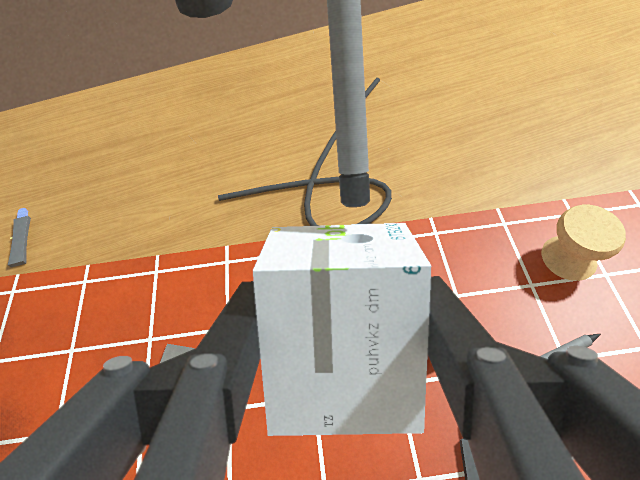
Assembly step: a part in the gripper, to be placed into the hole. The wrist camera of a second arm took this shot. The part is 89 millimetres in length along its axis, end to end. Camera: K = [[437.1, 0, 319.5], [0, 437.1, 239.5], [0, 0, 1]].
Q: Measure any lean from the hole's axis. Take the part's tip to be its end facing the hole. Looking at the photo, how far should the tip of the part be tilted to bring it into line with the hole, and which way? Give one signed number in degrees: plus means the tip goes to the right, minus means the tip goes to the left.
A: -2.6°
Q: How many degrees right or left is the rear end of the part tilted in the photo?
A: 2.6° left.
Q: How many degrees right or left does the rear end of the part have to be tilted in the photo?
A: 2.6° right.
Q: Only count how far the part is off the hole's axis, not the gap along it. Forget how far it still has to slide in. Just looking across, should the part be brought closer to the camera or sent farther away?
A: closer
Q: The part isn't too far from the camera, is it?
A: Yes, it is.
